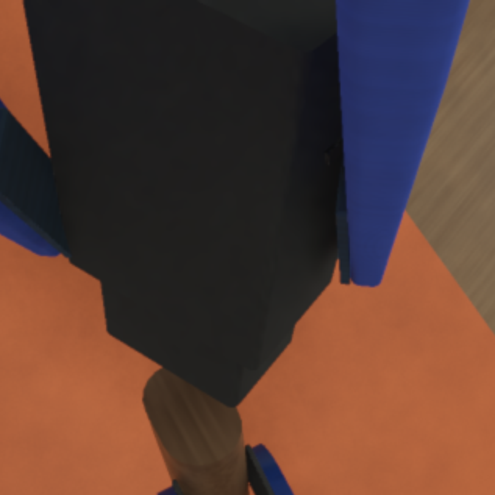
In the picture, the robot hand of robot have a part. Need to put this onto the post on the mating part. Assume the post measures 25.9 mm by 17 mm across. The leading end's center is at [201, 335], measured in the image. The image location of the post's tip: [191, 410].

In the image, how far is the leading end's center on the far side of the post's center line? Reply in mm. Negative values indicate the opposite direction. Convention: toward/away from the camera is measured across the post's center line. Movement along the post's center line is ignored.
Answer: 9.1

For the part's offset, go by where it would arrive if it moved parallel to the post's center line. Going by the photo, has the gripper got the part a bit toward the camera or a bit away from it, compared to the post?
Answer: A bit away from the camera, 9.1 mm.

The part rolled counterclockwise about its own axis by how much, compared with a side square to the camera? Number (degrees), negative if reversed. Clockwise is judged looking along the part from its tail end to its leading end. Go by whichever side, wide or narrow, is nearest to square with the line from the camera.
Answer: -34

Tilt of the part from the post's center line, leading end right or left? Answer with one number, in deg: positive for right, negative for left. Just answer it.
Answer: -8

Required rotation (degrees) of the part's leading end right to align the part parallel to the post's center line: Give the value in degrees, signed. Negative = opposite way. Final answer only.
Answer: 8

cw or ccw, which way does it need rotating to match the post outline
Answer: cw

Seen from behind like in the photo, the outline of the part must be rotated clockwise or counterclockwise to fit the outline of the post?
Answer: clockwise

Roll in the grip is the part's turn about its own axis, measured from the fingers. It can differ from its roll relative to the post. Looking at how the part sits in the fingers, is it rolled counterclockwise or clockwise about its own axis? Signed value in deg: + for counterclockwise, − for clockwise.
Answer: -23

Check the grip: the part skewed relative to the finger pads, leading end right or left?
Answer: left

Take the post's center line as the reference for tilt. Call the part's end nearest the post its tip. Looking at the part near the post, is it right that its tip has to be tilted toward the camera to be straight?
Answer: No

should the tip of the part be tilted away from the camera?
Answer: yes

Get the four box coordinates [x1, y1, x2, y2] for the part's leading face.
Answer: [102, 267, 294, 411]

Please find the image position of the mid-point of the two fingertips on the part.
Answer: [210, 241]

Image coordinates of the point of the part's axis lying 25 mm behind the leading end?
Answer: [205, 245]

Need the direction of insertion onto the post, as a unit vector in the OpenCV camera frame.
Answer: [-0.05, 0.50, 0.86]

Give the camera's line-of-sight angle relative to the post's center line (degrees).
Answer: 28

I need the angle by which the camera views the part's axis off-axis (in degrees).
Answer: 38

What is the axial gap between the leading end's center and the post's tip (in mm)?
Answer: 13.7

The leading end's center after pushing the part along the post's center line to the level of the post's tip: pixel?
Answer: [207, 369]
